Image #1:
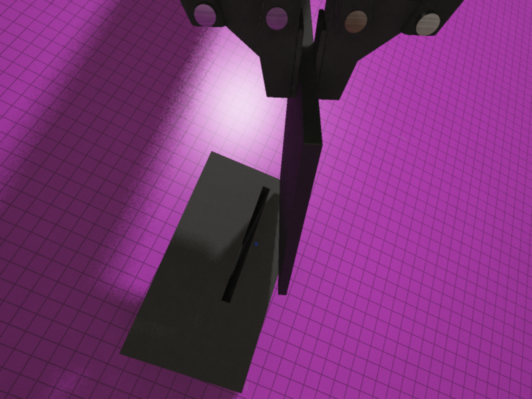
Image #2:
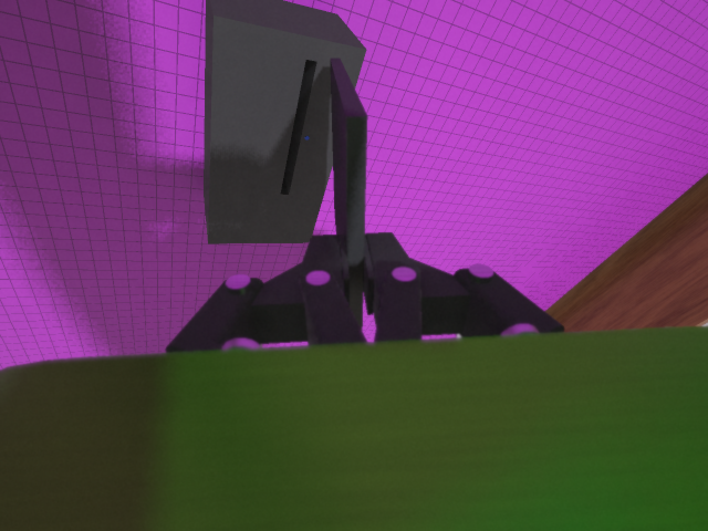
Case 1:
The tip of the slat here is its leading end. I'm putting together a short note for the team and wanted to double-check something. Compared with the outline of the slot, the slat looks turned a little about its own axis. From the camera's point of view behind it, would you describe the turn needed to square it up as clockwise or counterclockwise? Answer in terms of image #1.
Clockwise
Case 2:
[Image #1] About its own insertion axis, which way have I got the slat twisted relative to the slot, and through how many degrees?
Counterclockwise, through 14 degrees.
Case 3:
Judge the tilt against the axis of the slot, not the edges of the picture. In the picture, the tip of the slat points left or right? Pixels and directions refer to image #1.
right
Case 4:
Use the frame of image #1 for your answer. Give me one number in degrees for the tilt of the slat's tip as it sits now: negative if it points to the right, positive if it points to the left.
-12°
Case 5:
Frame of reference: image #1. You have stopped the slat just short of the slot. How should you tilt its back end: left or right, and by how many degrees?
Right, 12°
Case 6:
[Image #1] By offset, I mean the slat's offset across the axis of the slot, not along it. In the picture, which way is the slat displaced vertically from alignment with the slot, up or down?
Up
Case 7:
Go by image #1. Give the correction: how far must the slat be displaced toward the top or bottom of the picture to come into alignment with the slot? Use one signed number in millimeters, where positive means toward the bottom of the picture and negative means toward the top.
+3.0 mm
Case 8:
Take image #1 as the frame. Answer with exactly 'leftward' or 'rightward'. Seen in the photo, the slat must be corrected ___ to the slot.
leftward
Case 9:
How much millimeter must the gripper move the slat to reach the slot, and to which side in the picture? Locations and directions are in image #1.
15.1 mm to the left
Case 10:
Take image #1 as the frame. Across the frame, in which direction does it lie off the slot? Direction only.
right
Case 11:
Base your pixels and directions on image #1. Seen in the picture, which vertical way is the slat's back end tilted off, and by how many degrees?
Up, 17°
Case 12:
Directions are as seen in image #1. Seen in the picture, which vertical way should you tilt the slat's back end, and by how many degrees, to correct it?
Down, 17°
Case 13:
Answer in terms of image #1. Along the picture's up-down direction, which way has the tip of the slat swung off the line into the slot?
Downward
